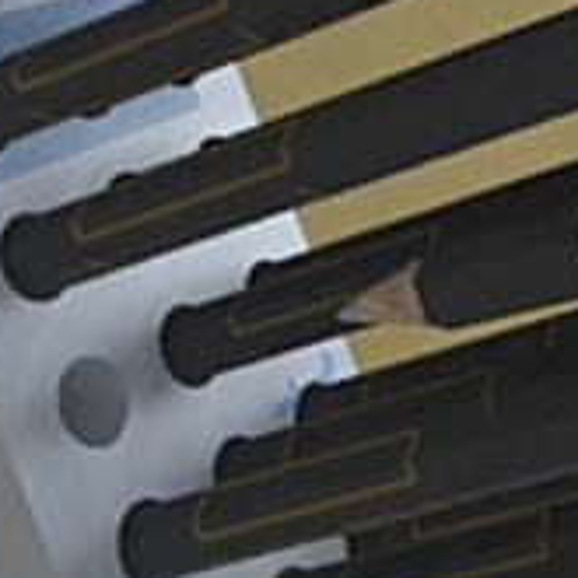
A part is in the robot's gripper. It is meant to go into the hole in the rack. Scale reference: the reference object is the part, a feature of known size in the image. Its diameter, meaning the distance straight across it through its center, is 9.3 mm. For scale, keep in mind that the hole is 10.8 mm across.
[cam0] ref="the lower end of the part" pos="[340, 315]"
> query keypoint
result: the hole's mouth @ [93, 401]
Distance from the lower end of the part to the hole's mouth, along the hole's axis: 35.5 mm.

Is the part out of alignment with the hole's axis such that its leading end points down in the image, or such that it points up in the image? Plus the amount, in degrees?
Up, 3°
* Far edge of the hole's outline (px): [127, 391]
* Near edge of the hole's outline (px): [59, 412]
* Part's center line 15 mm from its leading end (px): [461, 284]
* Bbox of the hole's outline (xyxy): [57, 355, 128, 449]
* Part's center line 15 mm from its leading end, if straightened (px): [455, 278]
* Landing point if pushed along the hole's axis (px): [92, 394]
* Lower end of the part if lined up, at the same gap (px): [342, 322]
